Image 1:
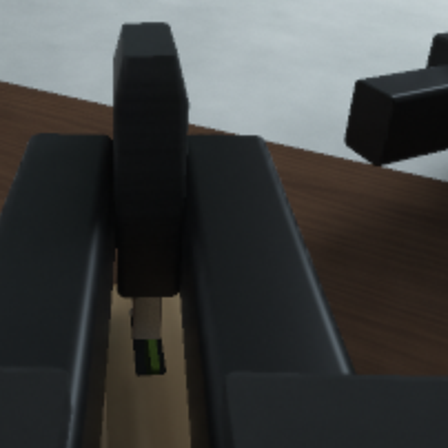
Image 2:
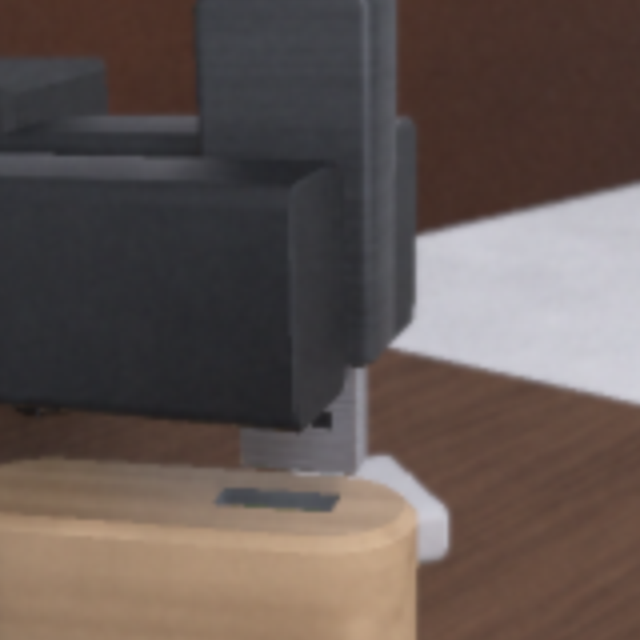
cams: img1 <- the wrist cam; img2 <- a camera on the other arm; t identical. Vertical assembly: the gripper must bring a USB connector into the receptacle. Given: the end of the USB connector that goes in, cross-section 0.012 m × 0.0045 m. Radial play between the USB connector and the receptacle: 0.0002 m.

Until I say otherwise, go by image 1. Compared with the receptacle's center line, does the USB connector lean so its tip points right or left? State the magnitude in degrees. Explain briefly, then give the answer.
Tip at (145, 307)
50 mm back along its center line: (147, 38)
If it were straight, that would be at (146, 39)
The difference has a component of 1.4 px right
At about 7.64 px/mm, that's 1.4 / 7.64 = 0.2 mm
Its back end leans asin(0.2 / 50) = 0° that way
=> 0 degrees
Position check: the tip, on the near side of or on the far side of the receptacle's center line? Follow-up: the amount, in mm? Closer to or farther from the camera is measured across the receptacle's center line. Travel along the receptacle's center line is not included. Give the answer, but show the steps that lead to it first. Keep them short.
Image 1: tip at (145, 307), receptacle at (147, 339)
Image 2: tip at (303, 463), receptacle at (276, 499)
Let g be the gap along the axis, d the offset away from image 1's camera, and s the offset to the right in image 1
s ≈ -0.3 mm
In image 1 it looks 4.7 mm out along the axis: 0.59 g + 0.81 d = 4.7
In image 2 it looks 3.5 mm out along the axis: 0.92 g - 0.14 d - 0.36 s = 3.5
Solving: g = 4.1 mm, d = 2.8 mm
=> 2.8 mm to the far side
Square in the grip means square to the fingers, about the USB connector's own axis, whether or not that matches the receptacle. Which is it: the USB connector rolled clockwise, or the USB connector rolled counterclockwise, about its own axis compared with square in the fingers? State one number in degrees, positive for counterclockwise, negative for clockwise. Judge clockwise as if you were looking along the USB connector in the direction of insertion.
3
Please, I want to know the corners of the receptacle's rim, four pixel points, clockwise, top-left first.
(129, 308), (156, 306), (166, 374), (136, 376)
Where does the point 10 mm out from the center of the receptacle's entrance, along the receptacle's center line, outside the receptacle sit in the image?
(147, 297)
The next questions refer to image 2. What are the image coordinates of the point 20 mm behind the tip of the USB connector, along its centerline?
(299, 268)
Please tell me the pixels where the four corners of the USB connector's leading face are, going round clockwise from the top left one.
(253, 451), (366, 460), (355, 477), (239, 466)
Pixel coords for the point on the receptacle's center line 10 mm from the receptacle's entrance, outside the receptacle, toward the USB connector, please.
(274, 407)
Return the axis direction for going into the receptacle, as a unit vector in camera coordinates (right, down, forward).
[0.05, 0.92, 0.39]
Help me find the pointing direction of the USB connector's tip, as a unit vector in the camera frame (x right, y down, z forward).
[0.04, 0.92, 0.40]
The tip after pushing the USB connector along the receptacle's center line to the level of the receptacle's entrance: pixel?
(303, 501)
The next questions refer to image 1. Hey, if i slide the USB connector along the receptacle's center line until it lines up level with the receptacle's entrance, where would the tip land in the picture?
(145, 324)
